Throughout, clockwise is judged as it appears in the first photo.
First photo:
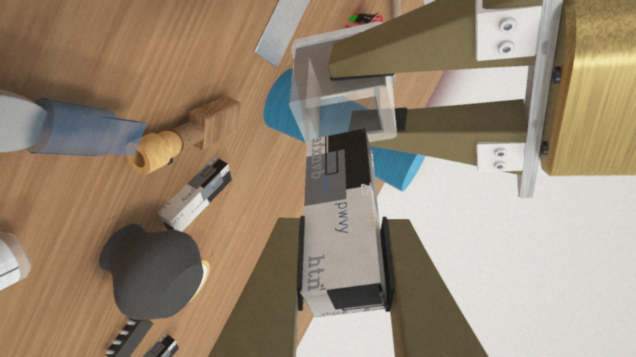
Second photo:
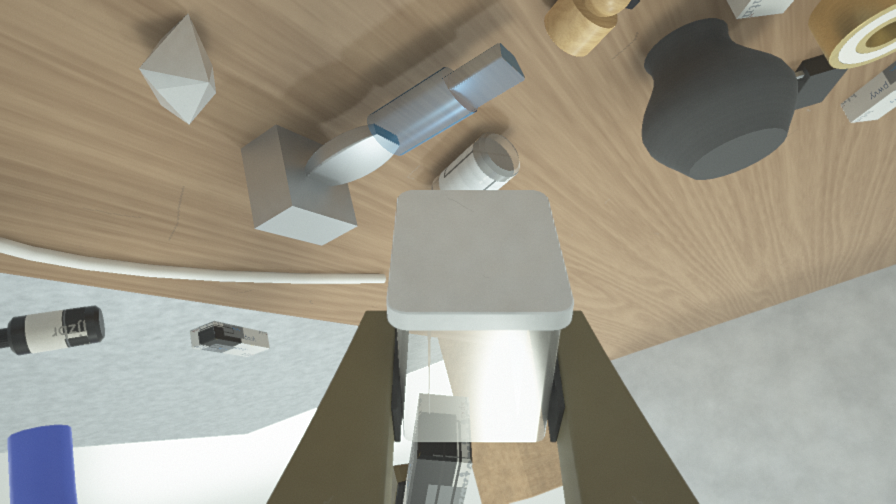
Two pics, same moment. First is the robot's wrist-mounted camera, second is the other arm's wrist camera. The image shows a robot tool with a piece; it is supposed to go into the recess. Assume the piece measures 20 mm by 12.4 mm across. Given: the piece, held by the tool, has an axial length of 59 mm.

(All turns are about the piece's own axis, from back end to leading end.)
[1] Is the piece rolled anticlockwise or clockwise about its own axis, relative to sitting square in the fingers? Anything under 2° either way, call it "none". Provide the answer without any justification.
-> Anticlockwise

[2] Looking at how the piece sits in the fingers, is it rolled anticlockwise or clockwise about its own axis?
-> Anticlockwise
